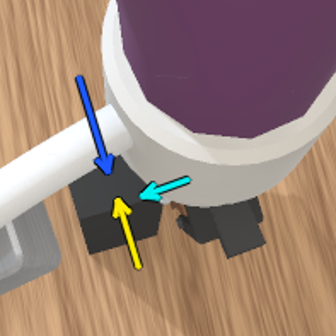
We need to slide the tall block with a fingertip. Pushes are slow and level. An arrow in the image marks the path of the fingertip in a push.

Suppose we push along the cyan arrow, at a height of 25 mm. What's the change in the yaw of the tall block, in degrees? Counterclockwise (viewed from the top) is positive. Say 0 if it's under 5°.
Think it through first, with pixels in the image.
The push goes from [187, 179] to [142, 195].
In the image, it goes mostly left.
The center of mass is at [113, 199]. Projected to the push's height, it's at [114, 206].
The push's line passes through the center of mass.
Pushing left, through the center of mass, slides it with almost no turn.
Answer: 0
